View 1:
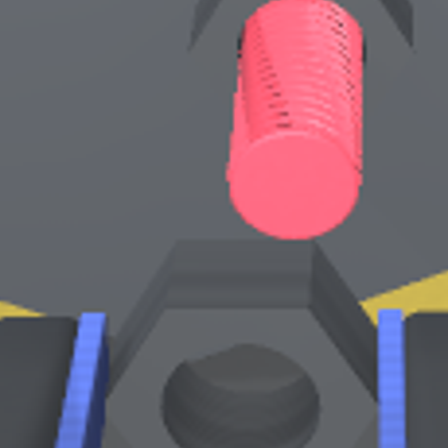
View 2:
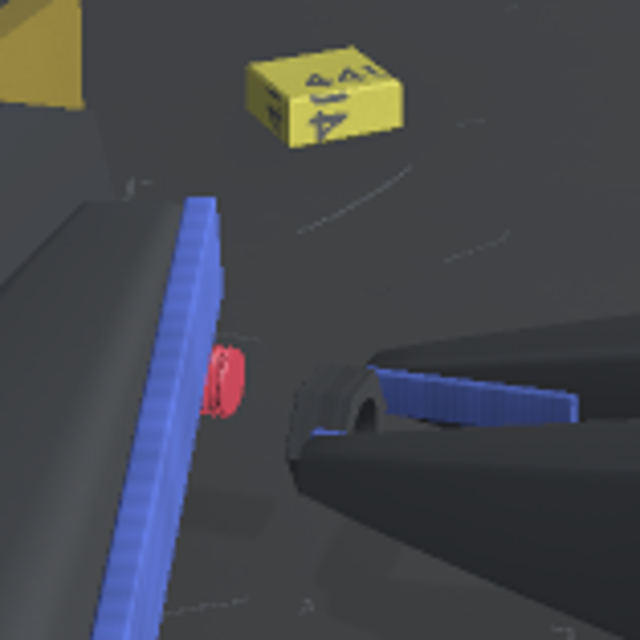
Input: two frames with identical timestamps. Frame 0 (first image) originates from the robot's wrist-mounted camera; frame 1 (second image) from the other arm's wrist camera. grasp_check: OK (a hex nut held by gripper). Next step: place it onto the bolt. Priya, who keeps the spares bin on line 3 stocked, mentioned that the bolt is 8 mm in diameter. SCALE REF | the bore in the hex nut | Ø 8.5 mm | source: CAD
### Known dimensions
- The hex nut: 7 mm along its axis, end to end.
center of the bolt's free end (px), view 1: [294, 187]
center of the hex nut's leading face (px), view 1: [249, 331]
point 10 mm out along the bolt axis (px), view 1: [288, 285]
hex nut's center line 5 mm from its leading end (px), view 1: [243, 387]
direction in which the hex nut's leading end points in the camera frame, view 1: [-0.01, -0.42, 0.91]
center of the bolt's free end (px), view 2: [233, 382]
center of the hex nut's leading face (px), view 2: [308, 427]
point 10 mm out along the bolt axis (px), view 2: [314, 393]
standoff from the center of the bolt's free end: 10.0 mm
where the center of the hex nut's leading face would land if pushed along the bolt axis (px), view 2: [226, 416]
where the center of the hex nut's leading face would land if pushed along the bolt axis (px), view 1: [257, 231]

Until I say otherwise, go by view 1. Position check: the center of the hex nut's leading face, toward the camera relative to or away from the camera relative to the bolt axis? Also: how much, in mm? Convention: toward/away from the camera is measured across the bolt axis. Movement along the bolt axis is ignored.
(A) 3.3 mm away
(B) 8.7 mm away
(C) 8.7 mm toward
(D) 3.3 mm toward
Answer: A

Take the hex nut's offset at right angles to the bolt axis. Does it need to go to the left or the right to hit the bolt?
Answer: right

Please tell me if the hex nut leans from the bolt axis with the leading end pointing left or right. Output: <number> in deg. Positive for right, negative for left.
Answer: 1.3
